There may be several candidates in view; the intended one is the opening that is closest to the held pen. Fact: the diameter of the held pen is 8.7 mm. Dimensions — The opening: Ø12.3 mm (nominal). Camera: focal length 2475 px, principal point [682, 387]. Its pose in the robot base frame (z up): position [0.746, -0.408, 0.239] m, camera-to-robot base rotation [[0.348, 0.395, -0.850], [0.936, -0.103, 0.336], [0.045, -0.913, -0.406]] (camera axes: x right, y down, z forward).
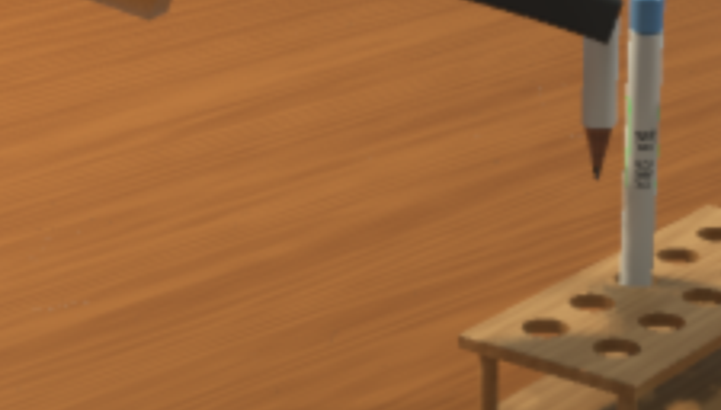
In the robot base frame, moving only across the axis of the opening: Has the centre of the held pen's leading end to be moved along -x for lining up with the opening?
Yes

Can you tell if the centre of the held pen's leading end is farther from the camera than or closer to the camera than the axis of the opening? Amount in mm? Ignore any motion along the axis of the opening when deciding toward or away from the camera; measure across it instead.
Closer, 5.3 mm

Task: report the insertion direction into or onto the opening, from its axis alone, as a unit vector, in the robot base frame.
[0.00, 0.00, -1.00]

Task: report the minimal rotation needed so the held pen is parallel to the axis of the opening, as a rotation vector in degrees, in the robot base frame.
[0, 0, 0]
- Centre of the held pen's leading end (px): [596, 179]
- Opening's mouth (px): [592, 302]
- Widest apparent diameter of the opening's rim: 47 px
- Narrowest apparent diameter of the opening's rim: 18 px
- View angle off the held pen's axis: 71°
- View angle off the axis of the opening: 68°
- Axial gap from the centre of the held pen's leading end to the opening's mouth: 35.7 mm
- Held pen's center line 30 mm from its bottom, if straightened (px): [600, 64]
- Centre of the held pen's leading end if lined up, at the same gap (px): [596, 172]
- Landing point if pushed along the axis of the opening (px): [592, 310]
